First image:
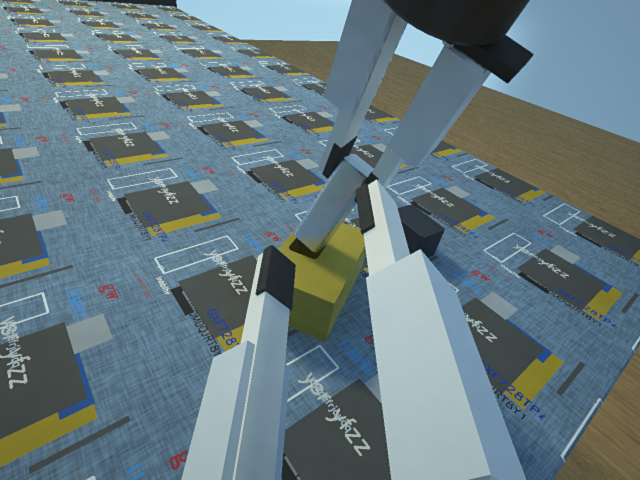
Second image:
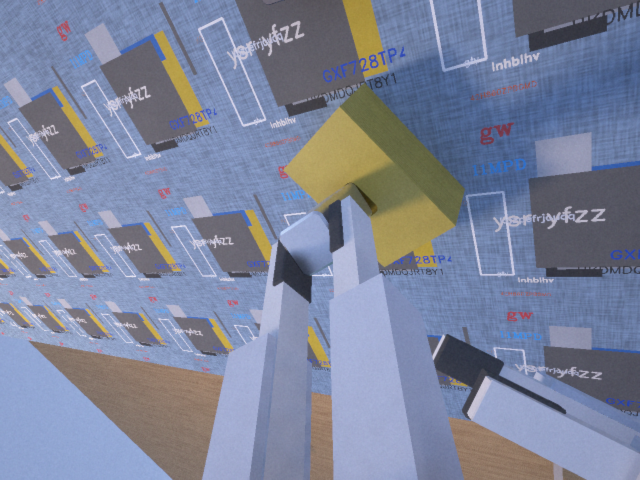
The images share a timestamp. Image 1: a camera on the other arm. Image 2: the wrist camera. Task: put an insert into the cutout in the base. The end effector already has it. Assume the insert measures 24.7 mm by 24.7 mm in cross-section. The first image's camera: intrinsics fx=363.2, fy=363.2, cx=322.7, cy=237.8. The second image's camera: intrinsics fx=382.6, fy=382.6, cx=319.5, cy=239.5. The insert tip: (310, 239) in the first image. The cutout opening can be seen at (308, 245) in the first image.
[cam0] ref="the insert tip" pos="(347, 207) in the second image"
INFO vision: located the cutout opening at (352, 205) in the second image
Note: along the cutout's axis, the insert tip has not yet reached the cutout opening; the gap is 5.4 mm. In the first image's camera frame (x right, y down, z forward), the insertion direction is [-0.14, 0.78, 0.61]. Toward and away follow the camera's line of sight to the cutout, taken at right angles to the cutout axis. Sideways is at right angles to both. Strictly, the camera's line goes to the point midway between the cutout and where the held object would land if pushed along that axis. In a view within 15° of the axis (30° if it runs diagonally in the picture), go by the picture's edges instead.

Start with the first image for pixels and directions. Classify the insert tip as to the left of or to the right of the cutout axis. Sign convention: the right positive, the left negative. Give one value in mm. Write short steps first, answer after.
Tip at (310, 239), cutout at (308, 245)
Gap along the axis ≈ 5.4 mm
Pushed straight in, it lands at (309, 244)
Its miss has a component of 0.9 px to the right
Scale that way ≈ 1.21 px/mm
Offset = 0.9 / 1.21 = 0.7 mm
=> 0.7
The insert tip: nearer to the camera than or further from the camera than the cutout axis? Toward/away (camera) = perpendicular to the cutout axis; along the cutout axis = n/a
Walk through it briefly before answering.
The first image: tip at (310, 239), cutout at (308, 245)
The second image: tip at (347, 207), cutout at (352, 205)
Let g be the gap along the axis, d the offset away from the first image's camera, and s the offset to the right in the first image
s ≈ 0.7 mm
In the first image it looks 5.5 mm out along the axis: 0.78 g + 0.63 d = 5.5
In the second image it looks -2.0 mm across the axis (right is positive): -1.0 d - 0.06 s = -2.0
Solving: g = 5.5 mm, d = 2.0 mm
=> Further
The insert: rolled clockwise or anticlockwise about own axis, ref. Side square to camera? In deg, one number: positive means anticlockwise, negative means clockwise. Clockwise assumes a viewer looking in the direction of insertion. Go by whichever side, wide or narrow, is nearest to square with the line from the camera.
-12
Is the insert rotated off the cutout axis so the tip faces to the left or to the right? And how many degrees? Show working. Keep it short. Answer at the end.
Tip at (310, 239)
50 mm back along its center line: (341, 193)
If it were straight, that would be at (318, 186)
The difference has a component of 24.5 px to the right
At about 1.35 px/mm, that's 24.5 / 1.35 = 18.1 mm
Its rear end leans asin(18.1 / 50) = 21° that way, so its tip points to the left
=> Left, 21°
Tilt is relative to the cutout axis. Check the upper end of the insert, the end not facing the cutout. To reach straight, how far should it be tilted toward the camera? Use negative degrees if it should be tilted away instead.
2°
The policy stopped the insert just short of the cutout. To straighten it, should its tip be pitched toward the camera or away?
Its tip should be pitched away from the camera.
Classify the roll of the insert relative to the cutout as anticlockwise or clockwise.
Clockwise
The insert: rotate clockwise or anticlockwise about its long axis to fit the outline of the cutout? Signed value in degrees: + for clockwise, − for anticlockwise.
-9
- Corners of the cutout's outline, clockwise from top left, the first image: (300, 232), (328, 242), (316, 260), (286, 249)
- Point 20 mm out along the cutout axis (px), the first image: (311, 226)
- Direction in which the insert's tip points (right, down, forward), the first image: [-0.49, 0.69, 0.53]
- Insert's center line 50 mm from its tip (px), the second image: (326, 229)
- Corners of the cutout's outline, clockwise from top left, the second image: (326, 201), (351, 180), (380, 209), (354, 228)
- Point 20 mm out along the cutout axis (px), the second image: (341, 222)
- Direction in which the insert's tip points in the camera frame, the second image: [0.28, -0.30, 0.91]
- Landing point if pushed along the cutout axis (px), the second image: (350, 203)
